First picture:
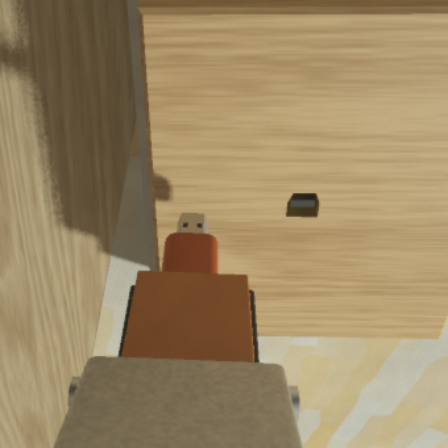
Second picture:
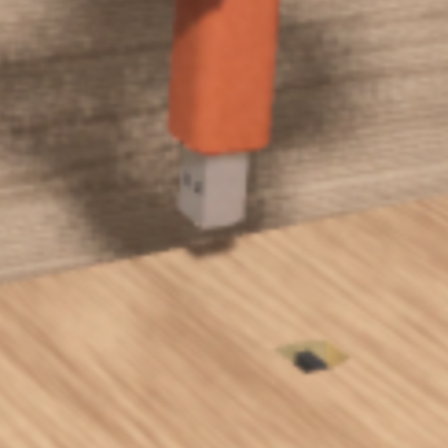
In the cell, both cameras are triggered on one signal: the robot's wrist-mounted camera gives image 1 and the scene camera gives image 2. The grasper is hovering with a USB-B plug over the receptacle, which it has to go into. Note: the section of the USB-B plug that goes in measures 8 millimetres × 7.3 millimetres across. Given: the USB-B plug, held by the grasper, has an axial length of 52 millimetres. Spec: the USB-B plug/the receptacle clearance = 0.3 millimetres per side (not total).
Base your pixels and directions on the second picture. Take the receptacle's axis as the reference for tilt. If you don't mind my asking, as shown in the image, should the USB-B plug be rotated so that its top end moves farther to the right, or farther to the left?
Its top end should move 2° farther to the left.

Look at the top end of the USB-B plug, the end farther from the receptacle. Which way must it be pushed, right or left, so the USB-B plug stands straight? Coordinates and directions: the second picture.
Left

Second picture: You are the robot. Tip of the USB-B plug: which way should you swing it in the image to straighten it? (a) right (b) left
a

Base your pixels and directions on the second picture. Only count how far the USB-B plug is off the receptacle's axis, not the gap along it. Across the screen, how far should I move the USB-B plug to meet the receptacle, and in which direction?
15 mm to the right

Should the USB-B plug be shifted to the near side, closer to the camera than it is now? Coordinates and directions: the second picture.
Yes
